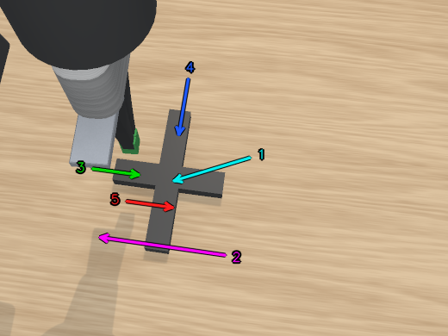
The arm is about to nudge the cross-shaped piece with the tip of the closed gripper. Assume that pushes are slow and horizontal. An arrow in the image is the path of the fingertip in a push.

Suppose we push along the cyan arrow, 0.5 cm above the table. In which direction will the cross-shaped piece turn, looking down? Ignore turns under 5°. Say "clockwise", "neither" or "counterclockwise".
clockwise
